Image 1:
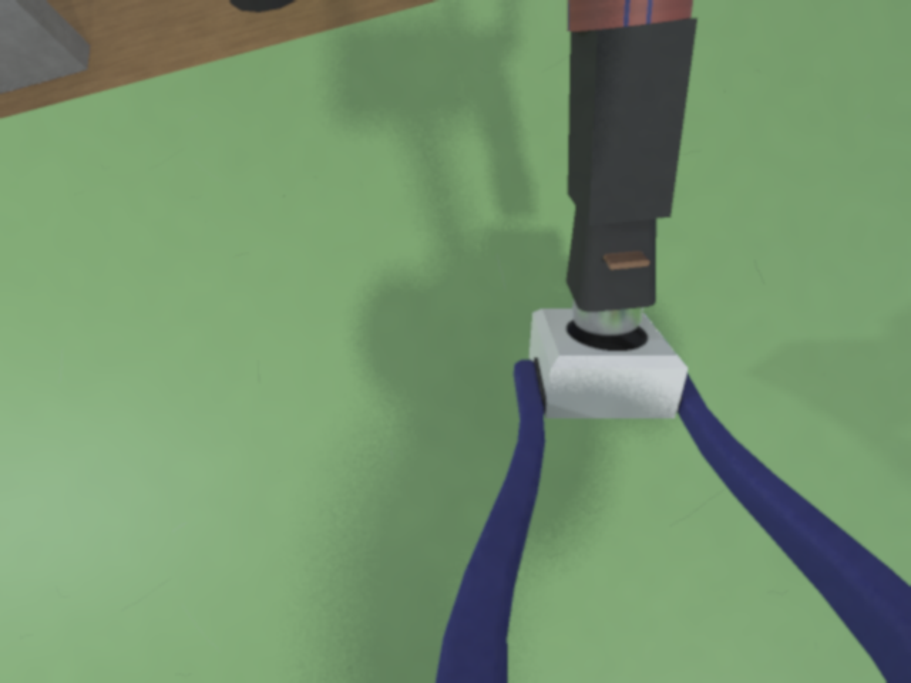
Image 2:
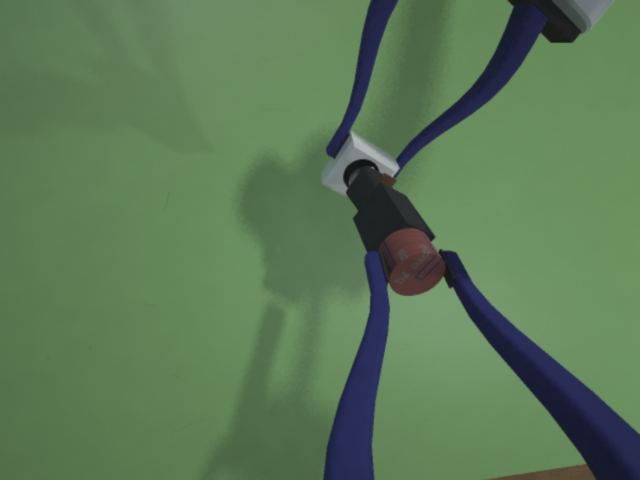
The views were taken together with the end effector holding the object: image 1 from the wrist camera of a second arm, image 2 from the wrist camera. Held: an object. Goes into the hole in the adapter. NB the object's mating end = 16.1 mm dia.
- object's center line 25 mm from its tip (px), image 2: (377, 203)
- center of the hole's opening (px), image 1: (606, 331)
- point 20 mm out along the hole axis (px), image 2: (366, 195)
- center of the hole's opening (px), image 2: (361, 176)
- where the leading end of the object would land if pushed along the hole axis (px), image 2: (362, 176)
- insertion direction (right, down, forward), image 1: [0.00, 0.88, 0.48]
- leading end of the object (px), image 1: (606, 318)
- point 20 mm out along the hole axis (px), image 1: (619, 253)
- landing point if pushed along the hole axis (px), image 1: (604, 332)
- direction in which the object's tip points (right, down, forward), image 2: [-0.16, -0.60, 0.79]
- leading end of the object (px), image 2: (363, 179)
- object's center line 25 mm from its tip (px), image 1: (613, 217)
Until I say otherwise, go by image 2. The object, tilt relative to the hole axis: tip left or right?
left
